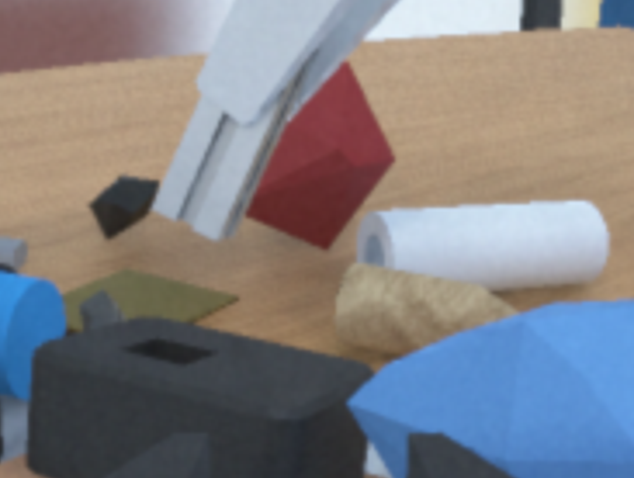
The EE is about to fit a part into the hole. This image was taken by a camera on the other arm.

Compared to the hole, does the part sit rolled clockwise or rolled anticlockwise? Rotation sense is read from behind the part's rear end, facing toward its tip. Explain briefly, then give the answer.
Across its tip, its midline runs from (162, 207) to (225, 238)
Matched to the hole, that would run from (165, 207) to (222, 238)
So it's rolled about 12° anticlockwise
So: Anticlockwise
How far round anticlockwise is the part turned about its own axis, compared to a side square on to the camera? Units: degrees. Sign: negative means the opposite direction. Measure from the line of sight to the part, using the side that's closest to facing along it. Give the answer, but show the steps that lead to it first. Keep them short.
Across its tip, its midline runs from (162, 207) to (225, 238)
Square to the camera, that would run from (160, 208) to (226, 237)
So it's rolled about 13° clockwise
So: -13
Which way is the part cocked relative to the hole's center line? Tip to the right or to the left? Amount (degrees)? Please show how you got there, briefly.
Tip at (193, 223)
20 mm back along its center line: (233, 135)
If it were straight, that would be at (204, 126)
The difference has a component of 29.5 px to the right
At about 4.89 px/mm, that's 29.5 / 4.89 = 6.0 mm
Its rear end leans asin(6.0 / 20) = 17° that way, so its tip points to the left
So: Left, 17°
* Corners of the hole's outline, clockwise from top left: (117, 349), (157, 337), (220, 352), (183, 365)
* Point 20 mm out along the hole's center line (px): (179, 258)
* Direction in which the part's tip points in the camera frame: [-0.42, 0.89, 0.19]
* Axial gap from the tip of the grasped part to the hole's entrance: 28.0 mm
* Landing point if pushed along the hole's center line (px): (180, 353)
